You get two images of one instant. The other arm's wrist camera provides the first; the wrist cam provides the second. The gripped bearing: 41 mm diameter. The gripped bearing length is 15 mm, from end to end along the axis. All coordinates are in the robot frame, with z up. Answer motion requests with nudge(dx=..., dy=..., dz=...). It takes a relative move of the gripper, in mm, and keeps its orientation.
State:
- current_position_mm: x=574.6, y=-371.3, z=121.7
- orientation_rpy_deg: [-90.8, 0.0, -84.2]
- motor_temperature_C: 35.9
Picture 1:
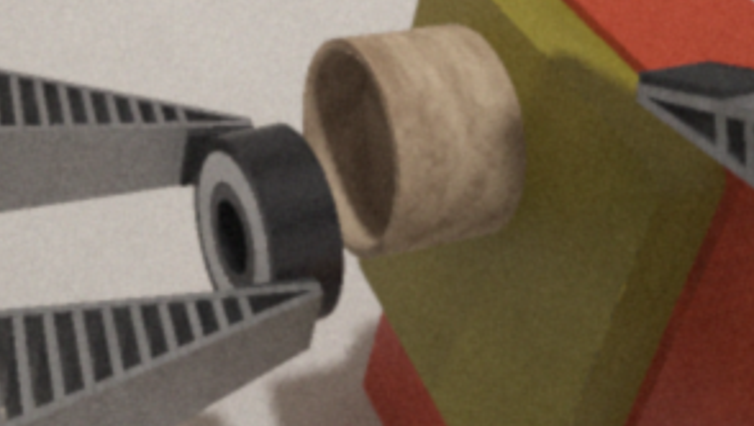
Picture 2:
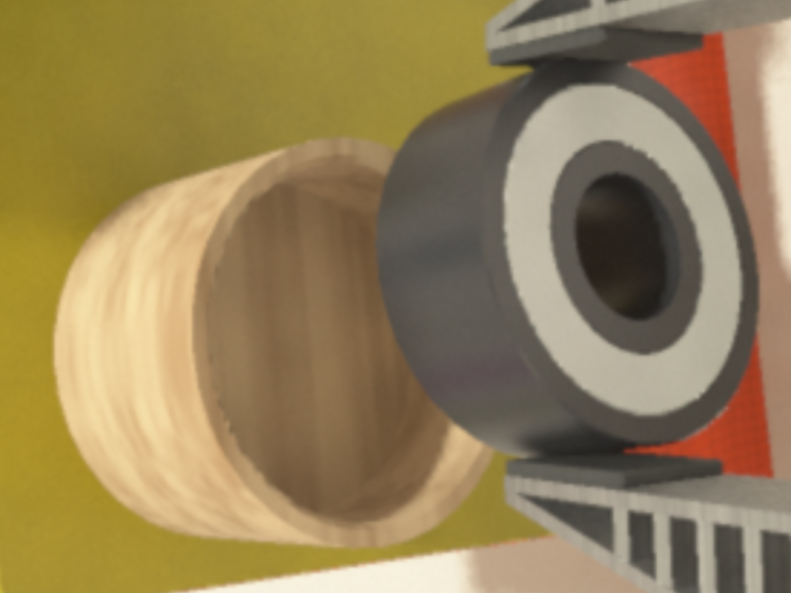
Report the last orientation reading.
[-90.8, 0.0, -84.2]
